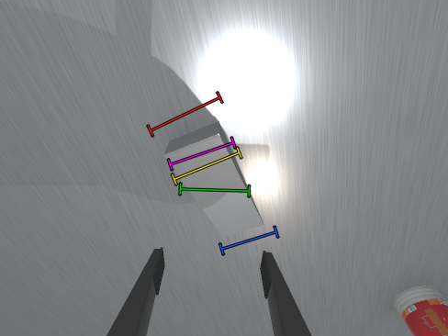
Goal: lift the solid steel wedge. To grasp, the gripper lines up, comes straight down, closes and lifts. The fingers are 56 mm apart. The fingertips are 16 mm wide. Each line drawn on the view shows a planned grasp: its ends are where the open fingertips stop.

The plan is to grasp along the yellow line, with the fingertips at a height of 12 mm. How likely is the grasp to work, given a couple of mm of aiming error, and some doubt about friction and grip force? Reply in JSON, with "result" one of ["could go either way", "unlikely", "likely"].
{"result": "likely"}
